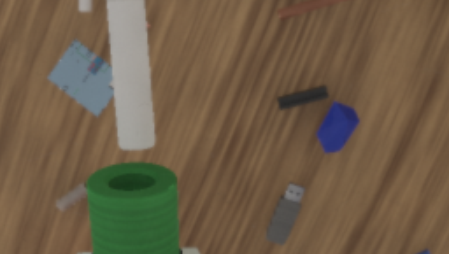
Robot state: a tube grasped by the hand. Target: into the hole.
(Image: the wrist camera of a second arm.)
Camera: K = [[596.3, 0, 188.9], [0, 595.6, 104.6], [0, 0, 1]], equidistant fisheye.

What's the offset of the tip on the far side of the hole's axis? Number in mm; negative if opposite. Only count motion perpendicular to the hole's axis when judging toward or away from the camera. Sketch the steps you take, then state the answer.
Tip at (137, 146), hole at (131, 178)
Gap along the axis ≈ 7.3 mm
Pushed straight in, it lands at (138, 172)
Its miss has a component of 6.0 px away from the camera
Scale that way ≈ 1.52 px/mm
Offset = 6.0 / 1.52 = 3.9 mm
Answer: 3.9
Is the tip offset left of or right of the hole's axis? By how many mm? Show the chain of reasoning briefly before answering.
Tip at (137, 146), hole at (131, 178)
Gap along the axis ≈ 7.3 mm
Pushed straight in, it lands at (138, 172)
Its miss has a component of 7.5 px right
Scale that way ≈ 3.82 px/mm
Offset = 7.5 / 3.82 = 2.0 mm
Answer: Right, 2.0 mm
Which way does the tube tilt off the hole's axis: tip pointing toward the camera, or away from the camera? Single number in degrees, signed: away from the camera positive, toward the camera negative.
-10
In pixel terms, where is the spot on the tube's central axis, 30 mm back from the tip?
(127, 31)
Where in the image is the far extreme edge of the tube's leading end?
(137, 143)
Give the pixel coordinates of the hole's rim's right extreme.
(155, 177)
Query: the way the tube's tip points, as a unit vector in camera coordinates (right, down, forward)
[0.07, 0.99, 0.13]
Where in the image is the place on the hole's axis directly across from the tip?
(130, 152)
